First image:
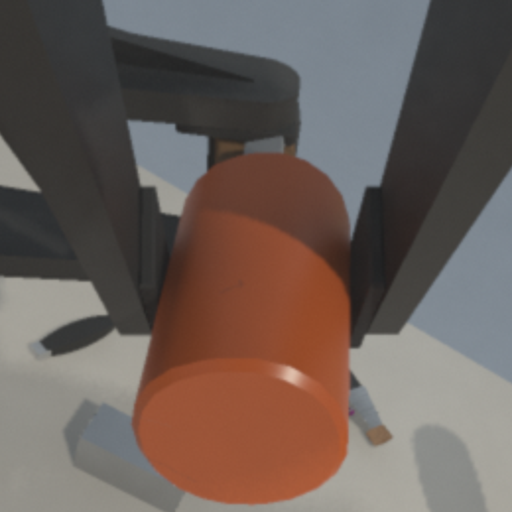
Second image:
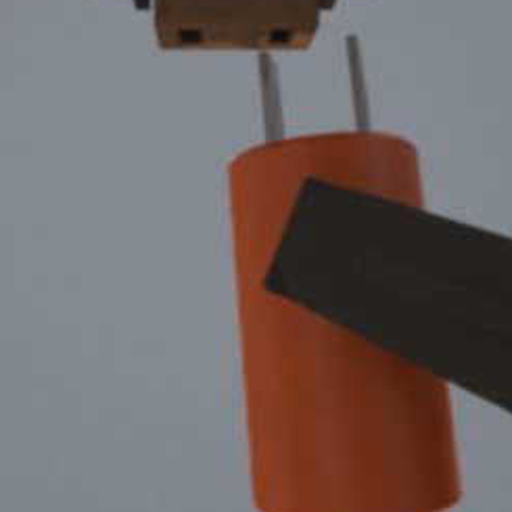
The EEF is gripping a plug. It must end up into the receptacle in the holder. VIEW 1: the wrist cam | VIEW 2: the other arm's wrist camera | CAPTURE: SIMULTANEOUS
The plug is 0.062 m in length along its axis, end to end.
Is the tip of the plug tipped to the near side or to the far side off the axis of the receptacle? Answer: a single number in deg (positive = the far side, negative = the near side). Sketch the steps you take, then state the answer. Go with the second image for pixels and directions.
If it were straight, the plug would be seen about 75° from end-on
It's seen about 70° from end-on
Its tail end leans 75 - 70 = 5° to the near side, so its tip points to the far side
Answer: +5

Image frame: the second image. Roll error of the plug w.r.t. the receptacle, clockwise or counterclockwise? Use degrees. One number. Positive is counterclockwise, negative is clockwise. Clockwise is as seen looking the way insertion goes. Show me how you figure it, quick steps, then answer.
Across its tip, its midline runs from [262, 57] to [359, 40]
Matched to the receptacle, that would run from [261, 52] to [358, 46]
So it's rolled about 18° counterclockwise
Answer: +18

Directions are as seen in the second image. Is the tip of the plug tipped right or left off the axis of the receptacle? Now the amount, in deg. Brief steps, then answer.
Tip at [310, 49]
50 mm back along its center line: [347, 407]
If it were straight, that would be at [314, 402]
The difference has a component of 29.8 px right
At about 7.47 px/mm, that's 29.8 / 7.47 = 4.0 mm
Its tail end leans asin(4.0 / 50) = 5° that way, so its tip points left
Answer: Left, 5°

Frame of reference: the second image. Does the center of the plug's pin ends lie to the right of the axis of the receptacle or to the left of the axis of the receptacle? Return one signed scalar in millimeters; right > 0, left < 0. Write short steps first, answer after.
Tip at [310, 49], receptacle at [235, 37]
Gap along the axis ≈ 1.0 mm
Pushed straight in, it lands at [310, 42]
Its miss has a component of 74.6 px right
Scale that way ≈ 6.98 px/mm
Offset = 74.6 / 6.98 = 10.7 mm
Answer: +10.7

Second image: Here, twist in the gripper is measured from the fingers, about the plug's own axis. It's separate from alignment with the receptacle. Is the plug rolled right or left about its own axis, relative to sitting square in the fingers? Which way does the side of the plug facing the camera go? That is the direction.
Left

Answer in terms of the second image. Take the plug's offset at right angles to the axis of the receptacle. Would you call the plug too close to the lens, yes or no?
No

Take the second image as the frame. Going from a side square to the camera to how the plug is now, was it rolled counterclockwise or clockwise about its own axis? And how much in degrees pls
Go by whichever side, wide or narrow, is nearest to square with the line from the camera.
Counterclockwise, 9°
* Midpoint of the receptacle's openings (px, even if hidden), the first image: [251, 229]
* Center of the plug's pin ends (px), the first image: [272, 179]
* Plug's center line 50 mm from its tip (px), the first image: [247, 379]
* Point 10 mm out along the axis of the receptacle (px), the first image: [252, 265]
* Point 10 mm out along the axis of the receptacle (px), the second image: [235, 106]
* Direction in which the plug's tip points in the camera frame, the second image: [-0.07, -0.98, 0.21]
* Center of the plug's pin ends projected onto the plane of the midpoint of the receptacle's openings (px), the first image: [272, 175]

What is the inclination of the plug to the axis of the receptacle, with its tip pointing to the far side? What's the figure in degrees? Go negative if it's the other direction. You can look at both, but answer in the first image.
+5

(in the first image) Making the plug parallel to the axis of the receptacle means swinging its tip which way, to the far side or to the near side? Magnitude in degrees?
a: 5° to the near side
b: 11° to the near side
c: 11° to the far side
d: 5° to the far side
a
